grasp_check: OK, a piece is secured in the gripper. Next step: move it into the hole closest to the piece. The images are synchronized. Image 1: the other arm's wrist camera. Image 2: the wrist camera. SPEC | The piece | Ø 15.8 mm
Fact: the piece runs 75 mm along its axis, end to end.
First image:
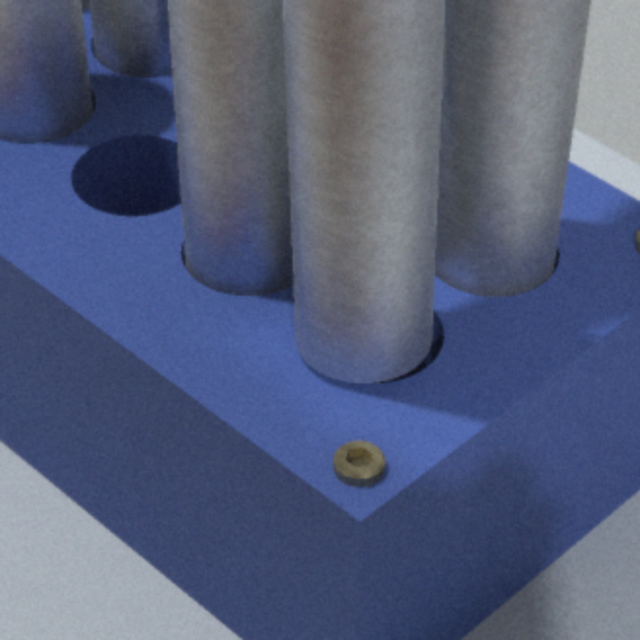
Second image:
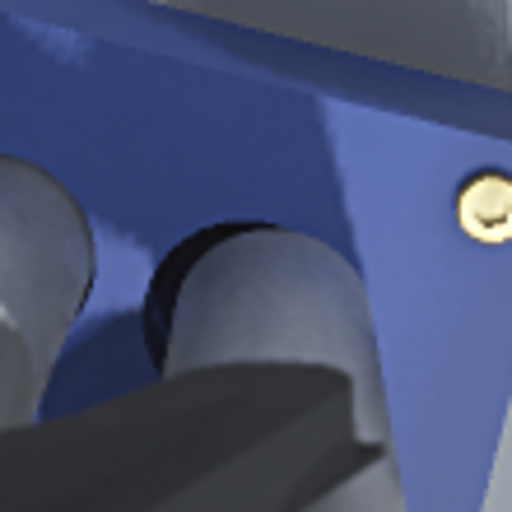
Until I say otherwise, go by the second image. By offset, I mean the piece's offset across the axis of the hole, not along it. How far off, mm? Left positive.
-2 mm
